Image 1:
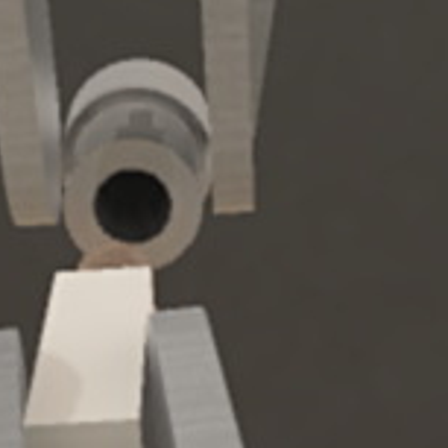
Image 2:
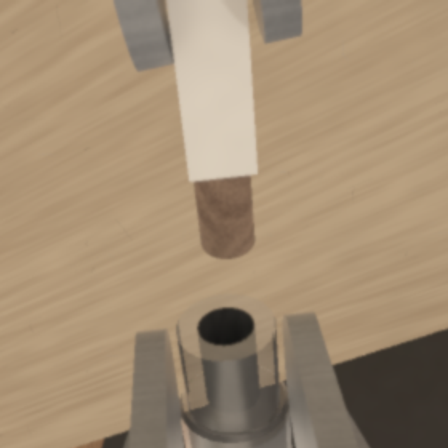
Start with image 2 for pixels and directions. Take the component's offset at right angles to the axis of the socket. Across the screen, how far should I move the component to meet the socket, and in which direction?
1.6 mm to the left
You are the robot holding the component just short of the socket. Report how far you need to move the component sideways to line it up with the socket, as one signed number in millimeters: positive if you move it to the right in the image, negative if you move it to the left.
-1.6 mm
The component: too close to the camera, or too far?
Too far
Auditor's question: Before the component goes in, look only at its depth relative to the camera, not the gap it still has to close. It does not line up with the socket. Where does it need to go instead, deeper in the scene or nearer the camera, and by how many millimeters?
Nearer the camera, 3.3 mm
